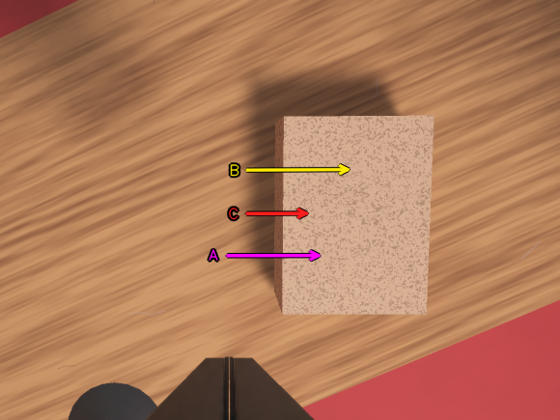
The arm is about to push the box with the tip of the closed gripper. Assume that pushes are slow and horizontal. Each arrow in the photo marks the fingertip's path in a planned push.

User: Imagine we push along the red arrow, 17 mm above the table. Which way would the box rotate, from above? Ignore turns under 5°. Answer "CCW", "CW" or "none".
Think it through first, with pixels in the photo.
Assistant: The push goes from [247, 213] to [306, 213].
In the photo, it goes mostly right.
The center of mass is at [345, 212].
The push's line passes through the center of mass.
Pushing right, through the center of mass, slides it with almost no turn.
Answer: none
